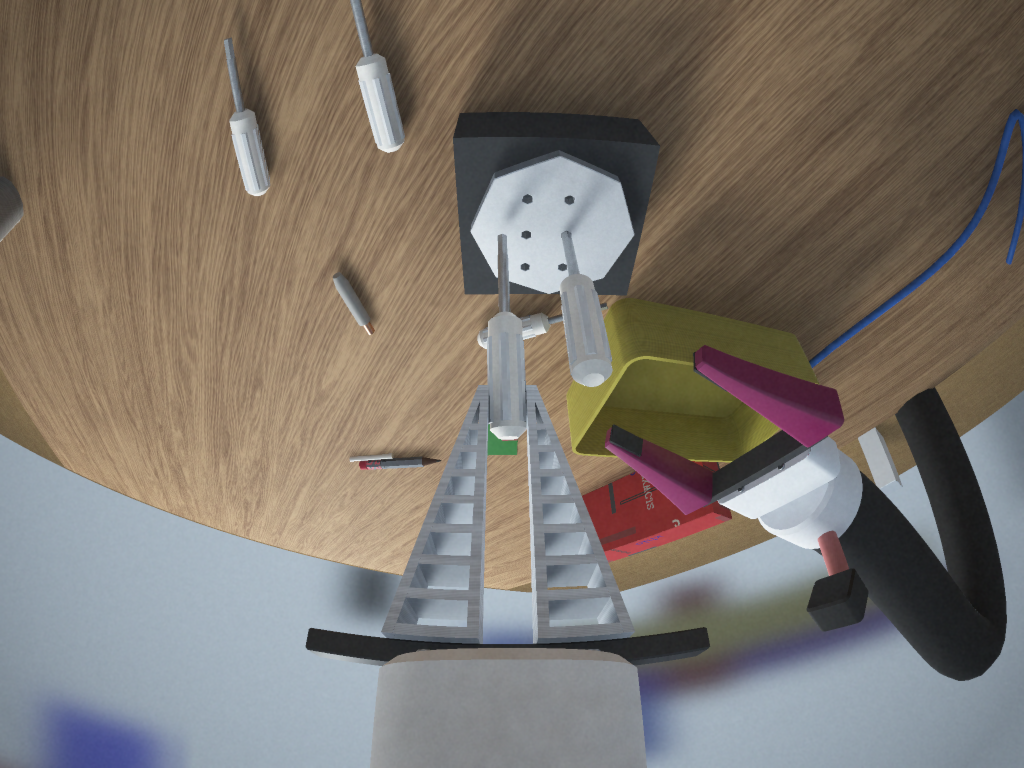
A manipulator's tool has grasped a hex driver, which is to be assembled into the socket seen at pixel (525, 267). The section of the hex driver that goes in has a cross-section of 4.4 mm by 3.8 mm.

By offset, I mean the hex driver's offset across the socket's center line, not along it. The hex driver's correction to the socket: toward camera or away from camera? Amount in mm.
Away from camera, 20 mm.
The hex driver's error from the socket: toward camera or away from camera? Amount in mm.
Toward camera, 20 mm.
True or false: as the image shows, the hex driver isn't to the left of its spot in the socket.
False
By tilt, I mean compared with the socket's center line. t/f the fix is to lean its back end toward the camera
true
